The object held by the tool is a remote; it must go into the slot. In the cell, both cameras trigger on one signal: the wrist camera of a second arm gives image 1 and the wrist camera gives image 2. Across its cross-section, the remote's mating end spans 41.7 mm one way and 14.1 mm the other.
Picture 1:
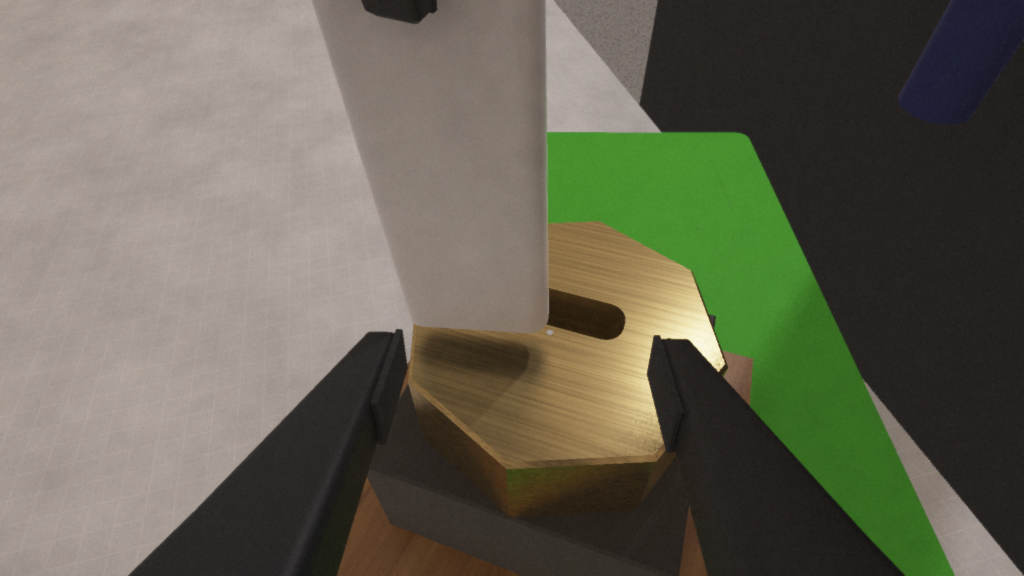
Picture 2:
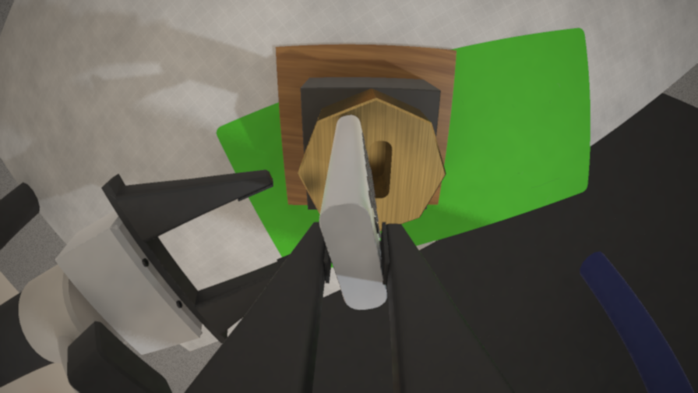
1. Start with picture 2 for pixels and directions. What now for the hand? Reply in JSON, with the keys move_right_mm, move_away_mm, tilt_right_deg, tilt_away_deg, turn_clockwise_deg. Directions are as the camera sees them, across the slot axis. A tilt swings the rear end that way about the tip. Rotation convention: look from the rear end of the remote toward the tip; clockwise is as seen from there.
{"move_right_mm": 14.3, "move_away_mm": 22.9, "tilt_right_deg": 0, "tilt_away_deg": 3, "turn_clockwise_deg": 13}
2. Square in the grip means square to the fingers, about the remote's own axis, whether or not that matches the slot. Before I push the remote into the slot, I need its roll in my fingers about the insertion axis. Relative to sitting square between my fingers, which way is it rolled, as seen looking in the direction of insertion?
Counterclockwise
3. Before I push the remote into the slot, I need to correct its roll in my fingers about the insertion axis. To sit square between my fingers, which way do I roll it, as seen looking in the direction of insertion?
Clockwise
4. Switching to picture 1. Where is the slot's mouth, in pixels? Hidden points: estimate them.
(559,308)
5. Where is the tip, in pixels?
(478,311)
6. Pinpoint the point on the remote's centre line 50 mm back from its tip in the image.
(456,173)
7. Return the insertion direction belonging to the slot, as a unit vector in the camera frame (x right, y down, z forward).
[0.01, 0.67, 0.74]
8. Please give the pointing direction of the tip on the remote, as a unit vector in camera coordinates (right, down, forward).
[0.06, 0.67, 0.74]
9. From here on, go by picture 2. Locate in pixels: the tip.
(353,148)
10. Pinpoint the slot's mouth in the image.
(379,170)
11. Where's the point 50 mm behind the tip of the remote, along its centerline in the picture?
(354,182)
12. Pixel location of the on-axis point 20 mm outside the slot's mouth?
(382,184)
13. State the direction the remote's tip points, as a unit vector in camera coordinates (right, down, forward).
[0.01, -0.46, 0.89]
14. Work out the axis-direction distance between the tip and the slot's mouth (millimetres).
10.9 mm
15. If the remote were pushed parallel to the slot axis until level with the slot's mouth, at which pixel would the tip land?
(353,142)
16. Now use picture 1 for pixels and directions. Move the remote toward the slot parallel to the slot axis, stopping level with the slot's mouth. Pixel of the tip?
(480,333)
